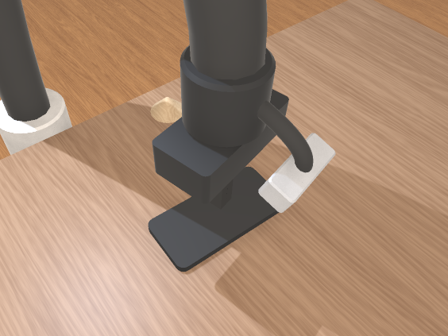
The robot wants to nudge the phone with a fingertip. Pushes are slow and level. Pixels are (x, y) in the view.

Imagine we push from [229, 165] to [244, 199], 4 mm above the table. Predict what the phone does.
It slides, and turns clockwise by about 25° (seen from above).
